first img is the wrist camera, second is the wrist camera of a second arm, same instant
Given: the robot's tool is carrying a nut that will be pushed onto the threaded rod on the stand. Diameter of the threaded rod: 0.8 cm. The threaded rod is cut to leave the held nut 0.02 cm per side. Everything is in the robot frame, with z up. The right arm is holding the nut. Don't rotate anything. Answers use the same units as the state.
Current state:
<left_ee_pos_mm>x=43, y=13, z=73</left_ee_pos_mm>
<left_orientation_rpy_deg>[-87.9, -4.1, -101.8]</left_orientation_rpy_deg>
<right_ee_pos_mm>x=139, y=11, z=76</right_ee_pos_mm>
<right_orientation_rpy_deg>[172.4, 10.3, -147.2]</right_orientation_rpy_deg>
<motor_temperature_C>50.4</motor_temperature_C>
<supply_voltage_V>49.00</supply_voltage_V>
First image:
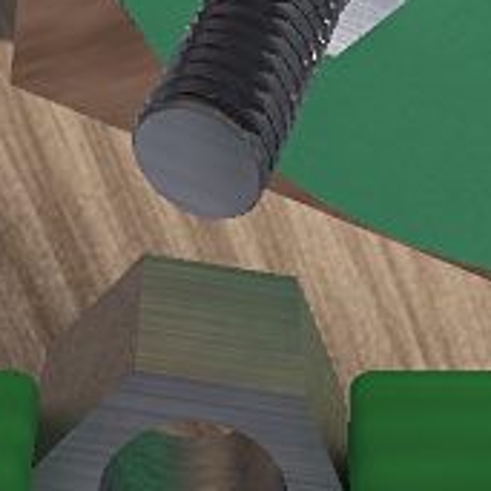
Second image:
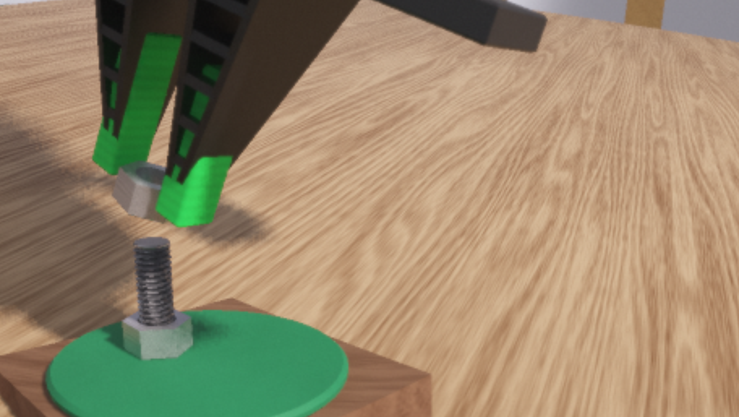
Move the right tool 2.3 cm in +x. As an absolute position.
x=162, y=11, z=76
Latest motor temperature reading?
50.4 C
